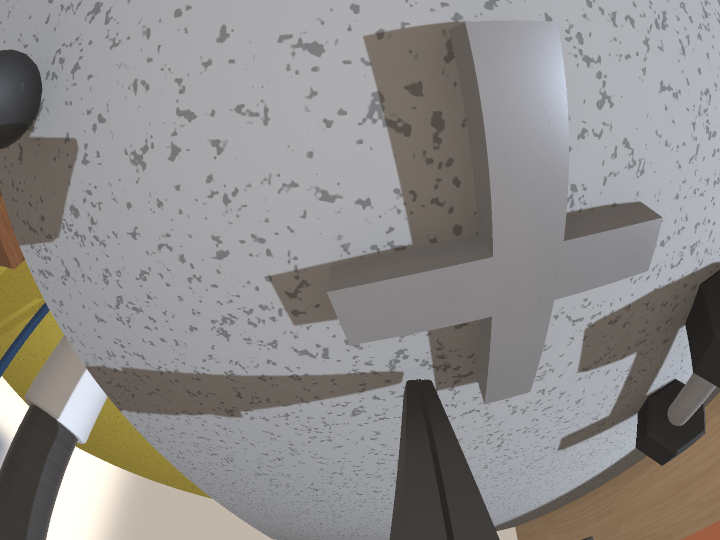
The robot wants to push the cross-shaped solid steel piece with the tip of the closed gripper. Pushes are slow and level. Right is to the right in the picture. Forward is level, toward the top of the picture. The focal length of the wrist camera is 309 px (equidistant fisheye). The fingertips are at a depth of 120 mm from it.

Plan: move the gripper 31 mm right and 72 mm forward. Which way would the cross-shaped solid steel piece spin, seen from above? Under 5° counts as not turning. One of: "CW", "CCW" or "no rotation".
no rotation

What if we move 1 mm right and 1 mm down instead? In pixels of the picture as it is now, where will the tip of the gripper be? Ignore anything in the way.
(418, 381)

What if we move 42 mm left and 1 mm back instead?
(314, 386)

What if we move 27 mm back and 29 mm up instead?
(414, 470)
